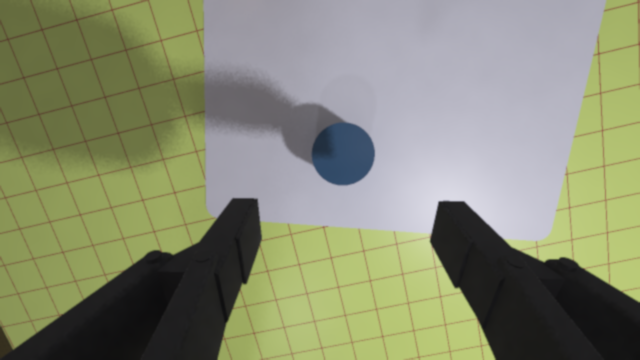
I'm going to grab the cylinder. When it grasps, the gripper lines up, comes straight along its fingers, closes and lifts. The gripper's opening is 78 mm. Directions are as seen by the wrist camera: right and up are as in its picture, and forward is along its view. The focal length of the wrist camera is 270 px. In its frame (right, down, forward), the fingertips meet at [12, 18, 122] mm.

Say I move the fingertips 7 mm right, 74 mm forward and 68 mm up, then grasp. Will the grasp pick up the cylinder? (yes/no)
no

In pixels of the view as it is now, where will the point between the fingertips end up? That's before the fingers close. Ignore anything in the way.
[345, 111]
